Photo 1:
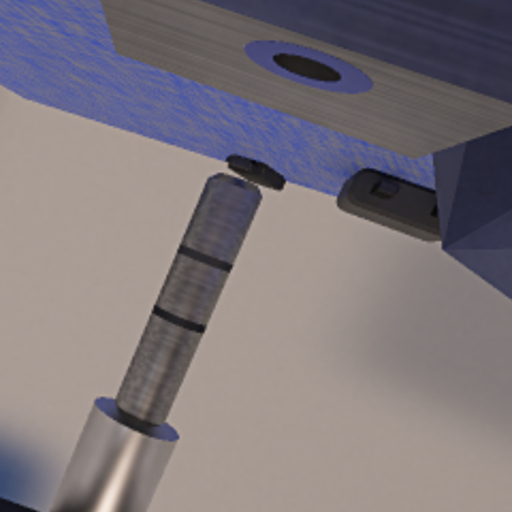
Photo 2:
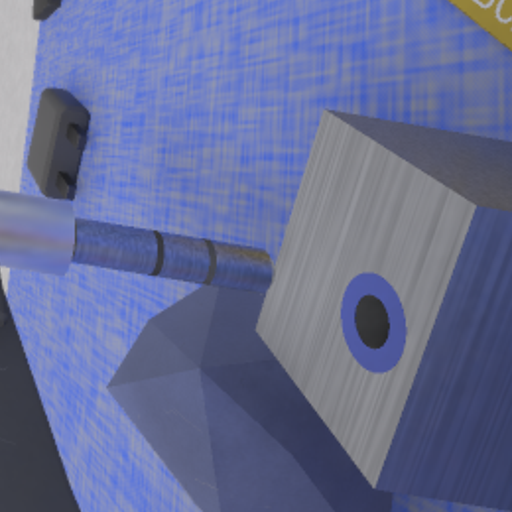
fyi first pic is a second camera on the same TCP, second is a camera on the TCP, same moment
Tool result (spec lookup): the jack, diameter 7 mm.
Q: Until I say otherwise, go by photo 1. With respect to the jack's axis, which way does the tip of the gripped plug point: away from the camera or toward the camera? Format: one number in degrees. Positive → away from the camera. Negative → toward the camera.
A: -1

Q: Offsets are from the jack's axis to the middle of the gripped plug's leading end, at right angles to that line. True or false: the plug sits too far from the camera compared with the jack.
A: True

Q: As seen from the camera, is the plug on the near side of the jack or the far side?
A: far

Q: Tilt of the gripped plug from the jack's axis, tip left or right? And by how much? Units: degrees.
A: Left, 1°
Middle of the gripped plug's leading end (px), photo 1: (238, 179)
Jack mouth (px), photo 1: (306, 67)
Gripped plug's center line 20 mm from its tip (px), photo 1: (169, 341)
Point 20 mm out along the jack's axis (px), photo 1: (224, 251)
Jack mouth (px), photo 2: (371, 321)
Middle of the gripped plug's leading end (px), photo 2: (267, 271)
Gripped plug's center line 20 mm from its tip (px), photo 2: (131, 249)
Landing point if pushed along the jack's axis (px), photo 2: (346, 285)
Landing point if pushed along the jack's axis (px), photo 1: (283, 77)
